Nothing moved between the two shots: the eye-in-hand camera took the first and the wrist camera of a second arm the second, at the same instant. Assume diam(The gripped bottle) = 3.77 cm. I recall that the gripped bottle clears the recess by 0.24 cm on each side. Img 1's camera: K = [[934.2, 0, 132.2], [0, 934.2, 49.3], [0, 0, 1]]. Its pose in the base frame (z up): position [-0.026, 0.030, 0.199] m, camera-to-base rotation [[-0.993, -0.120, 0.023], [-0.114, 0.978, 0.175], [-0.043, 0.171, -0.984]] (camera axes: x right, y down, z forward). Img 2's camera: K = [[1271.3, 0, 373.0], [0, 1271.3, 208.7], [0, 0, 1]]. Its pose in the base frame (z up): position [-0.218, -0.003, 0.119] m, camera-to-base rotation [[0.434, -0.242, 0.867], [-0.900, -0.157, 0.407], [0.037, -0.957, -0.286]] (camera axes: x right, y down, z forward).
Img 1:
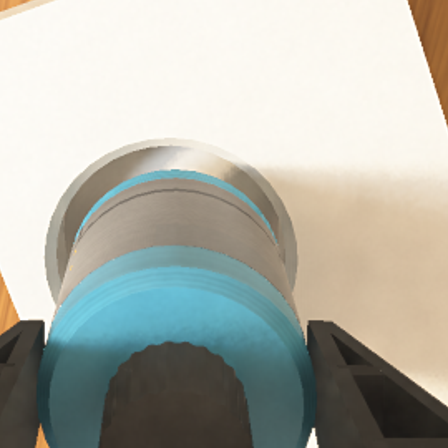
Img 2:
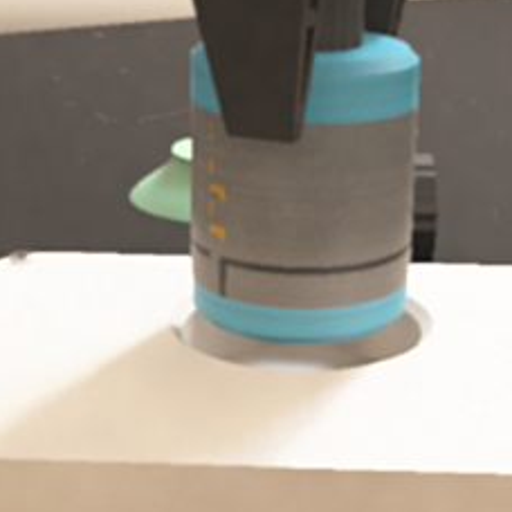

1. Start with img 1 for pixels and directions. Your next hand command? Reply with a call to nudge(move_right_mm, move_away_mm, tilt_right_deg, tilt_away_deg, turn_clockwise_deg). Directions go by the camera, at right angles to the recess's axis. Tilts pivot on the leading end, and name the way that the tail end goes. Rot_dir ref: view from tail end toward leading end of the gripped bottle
nudge(-0.9, -0.2, 0, 0, 0)
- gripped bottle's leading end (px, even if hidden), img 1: [175, 266]
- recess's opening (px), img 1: [170, 260]
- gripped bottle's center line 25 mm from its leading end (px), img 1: [175, 330]
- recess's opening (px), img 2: [302, 317]
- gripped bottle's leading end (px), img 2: [300, 307]
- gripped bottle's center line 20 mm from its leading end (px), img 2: [302, 198]
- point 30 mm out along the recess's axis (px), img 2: [306, 152]
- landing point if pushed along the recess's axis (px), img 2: [299, 319]
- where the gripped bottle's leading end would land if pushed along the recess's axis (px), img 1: [175, 261]
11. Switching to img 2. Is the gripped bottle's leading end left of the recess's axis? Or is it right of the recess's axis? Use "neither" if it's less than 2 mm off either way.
neither
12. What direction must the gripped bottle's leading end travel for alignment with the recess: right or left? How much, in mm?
0 mm
